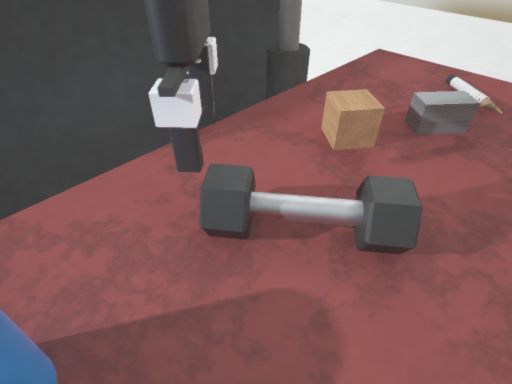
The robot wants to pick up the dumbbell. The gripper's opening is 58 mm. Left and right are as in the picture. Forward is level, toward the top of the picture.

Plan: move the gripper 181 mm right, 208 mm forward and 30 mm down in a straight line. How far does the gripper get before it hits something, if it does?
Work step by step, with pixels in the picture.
Path of the gripper's tip: (198, 142) to (356, 78)
Height above the table: 98 mm to 68 mm
Nothing is in the way.
Answer: All the way
